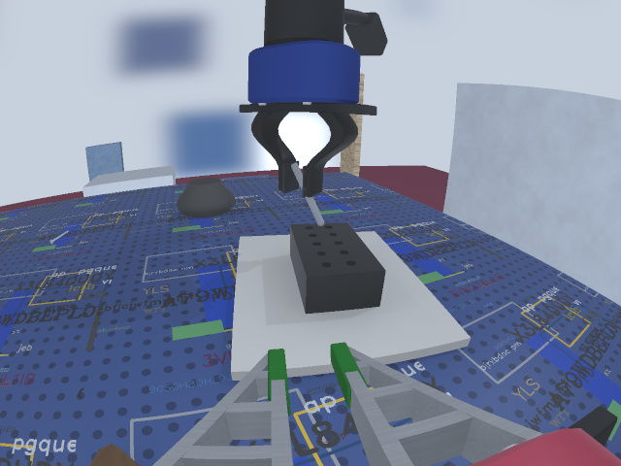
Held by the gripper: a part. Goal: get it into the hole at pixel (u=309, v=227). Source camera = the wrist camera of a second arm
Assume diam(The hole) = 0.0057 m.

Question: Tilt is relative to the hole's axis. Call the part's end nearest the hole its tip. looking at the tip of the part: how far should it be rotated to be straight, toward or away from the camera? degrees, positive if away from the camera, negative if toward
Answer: +19°
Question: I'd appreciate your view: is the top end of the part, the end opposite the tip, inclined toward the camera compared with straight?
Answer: No
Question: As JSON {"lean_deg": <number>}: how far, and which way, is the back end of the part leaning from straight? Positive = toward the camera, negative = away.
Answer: {"lean_deg": -19}
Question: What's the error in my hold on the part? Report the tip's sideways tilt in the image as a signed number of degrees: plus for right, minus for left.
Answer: 27°
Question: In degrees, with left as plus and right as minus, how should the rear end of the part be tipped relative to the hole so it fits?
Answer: -27°
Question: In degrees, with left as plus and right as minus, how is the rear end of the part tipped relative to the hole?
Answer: +27°
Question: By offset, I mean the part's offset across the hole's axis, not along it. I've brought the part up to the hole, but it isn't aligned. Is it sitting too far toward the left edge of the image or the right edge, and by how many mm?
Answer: The right edge, 8.9 mm
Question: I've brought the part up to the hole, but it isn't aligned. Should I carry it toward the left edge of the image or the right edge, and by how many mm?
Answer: The left edge, 8.9 mm
